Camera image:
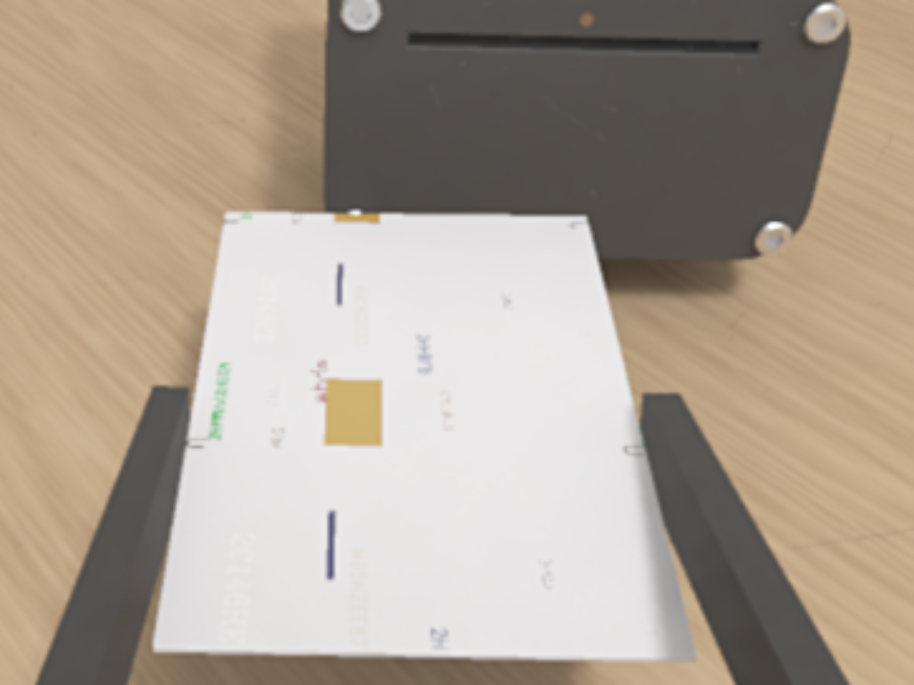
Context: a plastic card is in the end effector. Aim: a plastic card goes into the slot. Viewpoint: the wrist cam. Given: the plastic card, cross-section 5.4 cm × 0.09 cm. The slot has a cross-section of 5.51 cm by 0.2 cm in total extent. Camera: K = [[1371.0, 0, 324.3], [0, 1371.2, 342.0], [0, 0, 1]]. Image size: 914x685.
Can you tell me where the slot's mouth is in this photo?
(583, 44)
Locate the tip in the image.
(405, 216)
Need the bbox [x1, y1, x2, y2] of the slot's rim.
[410, 34, 757, 55]
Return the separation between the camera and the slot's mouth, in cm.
22.5 cm
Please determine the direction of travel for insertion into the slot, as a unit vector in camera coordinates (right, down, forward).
[0.03, -0.58, 0.81]
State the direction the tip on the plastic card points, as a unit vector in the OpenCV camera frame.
[0.03, -0.58, 0.81]
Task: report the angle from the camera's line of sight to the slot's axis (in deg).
25 degrees
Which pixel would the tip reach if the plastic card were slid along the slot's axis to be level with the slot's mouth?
(402, 138)
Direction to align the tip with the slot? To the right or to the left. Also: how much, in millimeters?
Right, 31 mm
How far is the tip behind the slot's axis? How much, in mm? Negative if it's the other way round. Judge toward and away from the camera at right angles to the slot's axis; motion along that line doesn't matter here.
10
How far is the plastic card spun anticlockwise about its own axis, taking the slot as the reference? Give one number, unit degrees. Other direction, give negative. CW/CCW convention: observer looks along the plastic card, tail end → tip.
1
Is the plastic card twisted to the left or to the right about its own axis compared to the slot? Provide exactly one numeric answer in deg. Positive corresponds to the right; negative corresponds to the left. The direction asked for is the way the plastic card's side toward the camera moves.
-1
